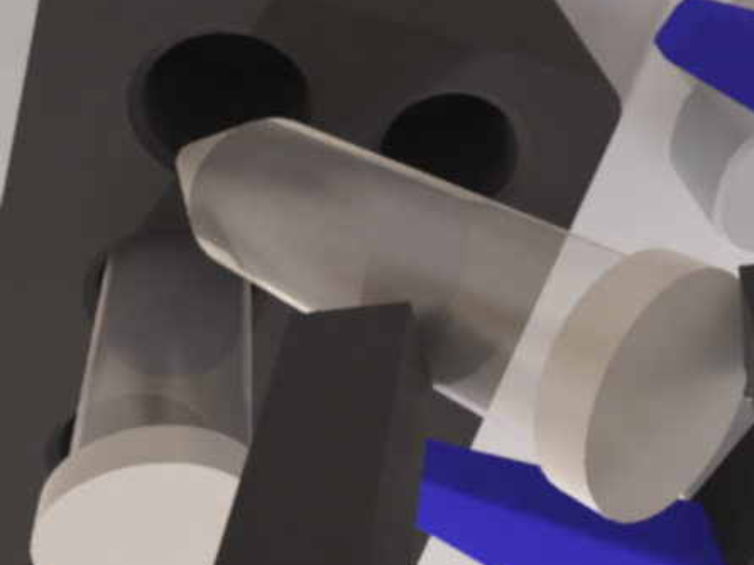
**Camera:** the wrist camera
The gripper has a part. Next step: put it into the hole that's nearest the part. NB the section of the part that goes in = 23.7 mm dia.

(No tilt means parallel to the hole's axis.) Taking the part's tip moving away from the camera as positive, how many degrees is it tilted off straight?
15°
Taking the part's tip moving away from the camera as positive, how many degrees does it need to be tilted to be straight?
-15°
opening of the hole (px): (229,110)
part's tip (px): (195,160)
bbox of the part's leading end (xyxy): [176, 142, 213, 177]
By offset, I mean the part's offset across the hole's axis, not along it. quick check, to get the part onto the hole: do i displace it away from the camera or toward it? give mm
toward the camera, 7.5 mm
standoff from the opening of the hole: 4.1 mm
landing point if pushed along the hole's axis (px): (196,148)
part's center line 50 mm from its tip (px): (385,253)
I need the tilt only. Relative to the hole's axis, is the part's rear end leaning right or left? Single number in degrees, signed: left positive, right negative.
-29
